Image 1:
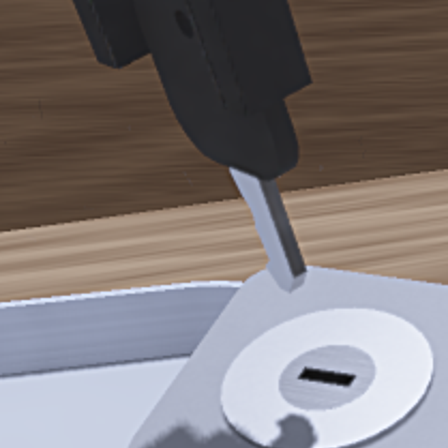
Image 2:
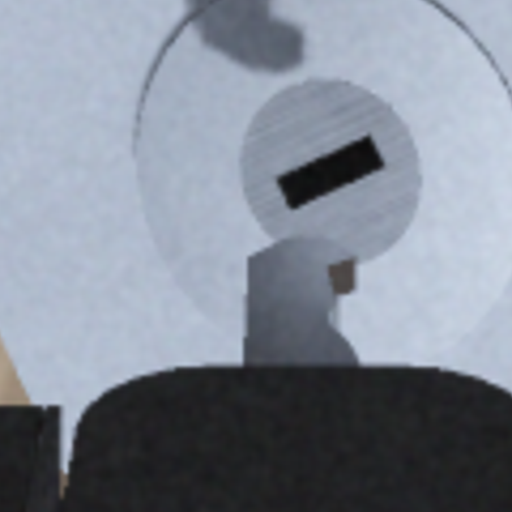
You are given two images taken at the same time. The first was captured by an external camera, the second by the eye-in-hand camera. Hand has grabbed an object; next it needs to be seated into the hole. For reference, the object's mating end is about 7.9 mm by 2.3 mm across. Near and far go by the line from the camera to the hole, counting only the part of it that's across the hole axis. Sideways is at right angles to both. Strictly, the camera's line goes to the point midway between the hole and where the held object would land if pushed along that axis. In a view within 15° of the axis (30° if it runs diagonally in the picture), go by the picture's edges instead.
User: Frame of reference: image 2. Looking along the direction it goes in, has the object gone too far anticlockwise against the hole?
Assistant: No
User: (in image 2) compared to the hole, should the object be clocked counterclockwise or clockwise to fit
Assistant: counterclockwise
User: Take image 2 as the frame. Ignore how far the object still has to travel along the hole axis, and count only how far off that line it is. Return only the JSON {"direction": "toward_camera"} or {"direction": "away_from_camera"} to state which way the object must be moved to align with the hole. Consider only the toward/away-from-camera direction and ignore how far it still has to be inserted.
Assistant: {"direction": "away_from_camera"}
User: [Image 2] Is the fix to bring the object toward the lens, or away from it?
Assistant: Away from the lens, 1.3 mm.
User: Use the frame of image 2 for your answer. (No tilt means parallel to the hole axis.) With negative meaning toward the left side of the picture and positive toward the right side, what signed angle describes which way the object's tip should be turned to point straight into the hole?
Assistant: +11°
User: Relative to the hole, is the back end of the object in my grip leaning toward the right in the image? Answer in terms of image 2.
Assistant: Yes
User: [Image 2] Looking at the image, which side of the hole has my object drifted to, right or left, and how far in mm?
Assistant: Right, 1.2 mm
